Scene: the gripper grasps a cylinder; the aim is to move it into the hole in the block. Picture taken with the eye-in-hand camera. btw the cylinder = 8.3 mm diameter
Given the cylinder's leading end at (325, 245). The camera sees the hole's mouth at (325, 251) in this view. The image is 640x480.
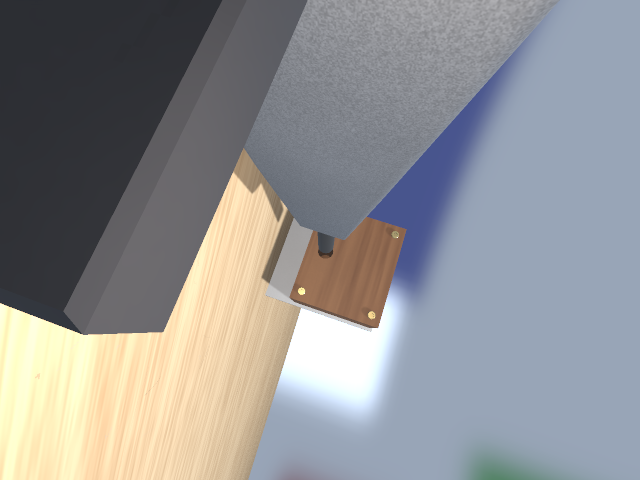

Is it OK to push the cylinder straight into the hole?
Yes. It's lined up and straight, so push it straight in.
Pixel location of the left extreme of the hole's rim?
(317, 251)
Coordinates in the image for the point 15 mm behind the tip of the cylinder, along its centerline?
(326, 238)
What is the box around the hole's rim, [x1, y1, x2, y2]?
[318, 243, 333, 258]
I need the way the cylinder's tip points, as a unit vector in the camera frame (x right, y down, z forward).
[0.02, 0.25, 0.97]
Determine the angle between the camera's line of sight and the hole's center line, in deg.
13°
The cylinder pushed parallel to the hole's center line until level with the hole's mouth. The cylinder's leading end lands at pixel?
(325, 250)
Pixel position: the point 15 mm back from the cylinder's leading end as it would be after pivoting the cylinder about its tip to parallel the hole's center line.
(326, 238)
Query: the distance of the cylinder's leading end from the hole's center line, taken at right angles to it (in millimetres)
0.2 mm
